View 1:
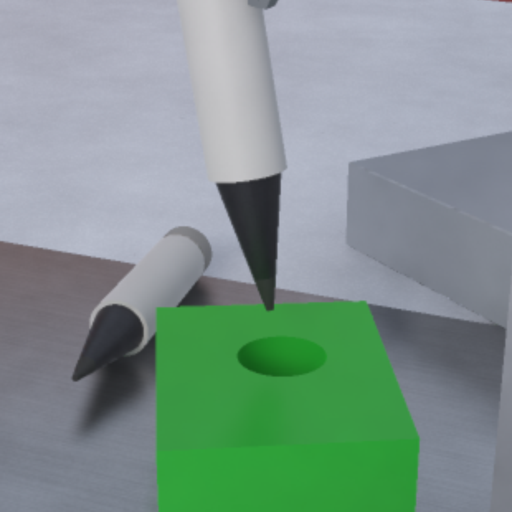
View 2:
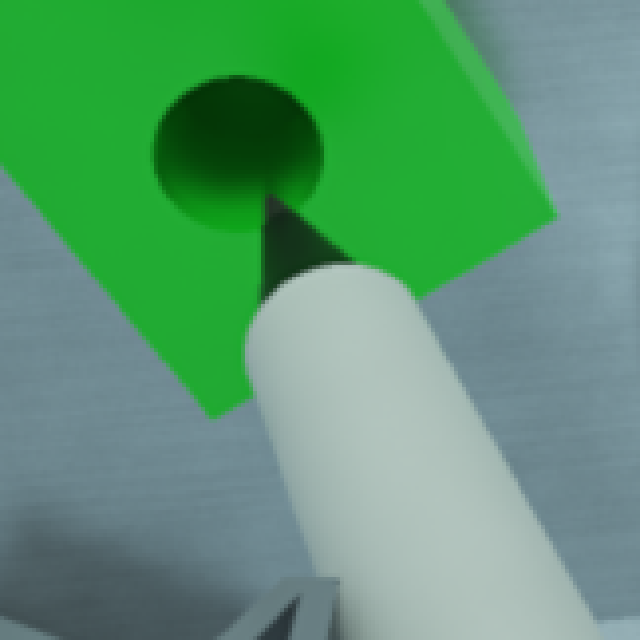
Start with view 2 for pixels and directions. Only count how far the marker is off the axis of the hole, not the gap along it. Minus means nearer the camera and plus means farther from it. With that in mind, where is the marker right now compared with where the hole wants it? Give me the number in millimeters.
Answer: +1 mm

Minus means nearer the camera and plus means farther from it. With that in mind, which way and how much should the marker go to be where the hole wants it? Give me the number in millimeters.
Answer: -1 mm

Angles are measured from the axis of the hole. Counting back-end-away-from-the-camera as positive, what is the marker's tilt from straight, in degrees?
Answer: 1.7 degrees

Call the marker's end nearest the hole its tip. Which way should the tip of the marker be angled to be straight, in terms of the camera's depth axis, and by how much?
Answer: Away from the camera, 1.7°

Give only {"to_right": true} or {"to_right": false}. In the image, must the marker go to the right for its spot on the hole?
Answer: {"to_right": false}

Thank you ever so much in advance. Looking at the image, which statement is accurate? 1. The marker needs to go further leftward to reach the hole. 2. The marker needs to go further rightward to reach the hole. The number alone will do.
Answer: 1

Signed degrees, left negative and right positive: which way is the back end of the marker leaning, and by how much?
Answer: +11.8°

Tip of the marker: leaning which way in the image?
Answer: Left
